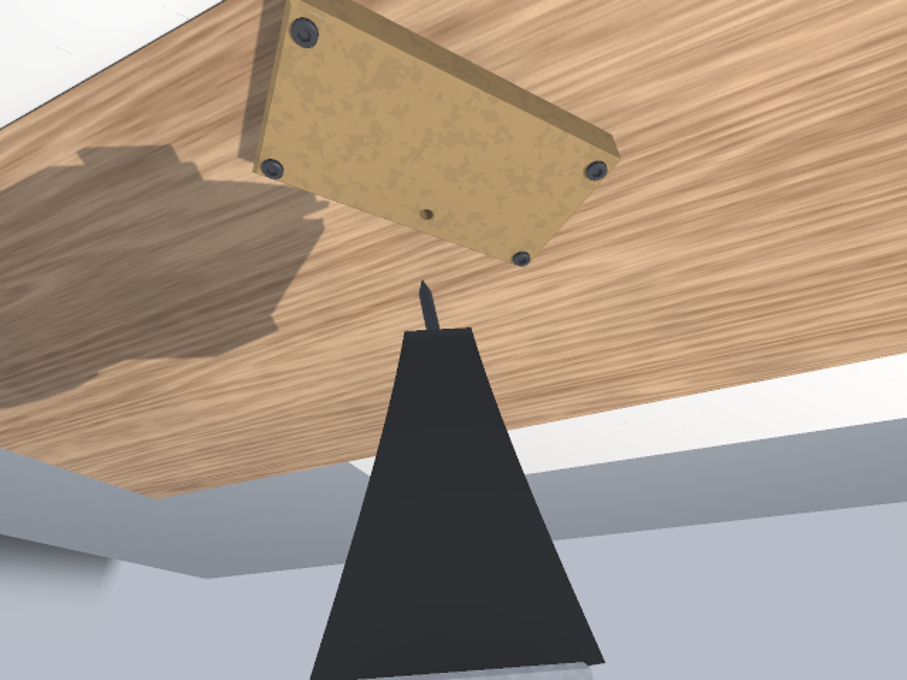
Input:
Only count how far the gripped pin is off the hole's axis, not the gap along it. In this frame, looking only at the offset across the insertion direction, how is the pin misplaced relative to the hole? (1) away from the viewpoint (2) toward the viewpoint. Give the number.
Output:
2
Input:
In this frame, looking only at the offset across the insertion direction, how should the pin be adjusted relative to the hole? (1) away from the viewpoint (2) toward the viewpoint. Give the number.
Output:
1
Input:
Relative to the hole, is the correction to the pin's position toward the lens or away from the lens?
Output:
Away from the lens
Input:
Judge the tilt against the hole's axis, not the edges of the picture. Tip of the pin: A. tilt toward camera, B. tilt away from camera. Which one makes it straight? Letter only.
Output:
A
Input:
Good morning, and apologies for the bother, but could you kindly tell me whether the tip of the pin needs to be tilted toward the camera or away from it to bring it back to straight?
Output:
Toward
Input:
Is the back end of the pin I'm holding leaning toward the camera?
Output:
Yes.
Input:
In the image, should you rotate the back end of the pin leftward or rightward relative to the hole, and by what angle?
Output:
Leftward, 9°
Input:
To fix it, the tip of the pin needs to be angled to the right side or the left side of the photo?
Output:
It needs to be angled to the right side.
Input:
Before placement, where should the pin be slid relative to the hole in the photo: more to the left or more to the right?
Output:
It should be slid more to the right.
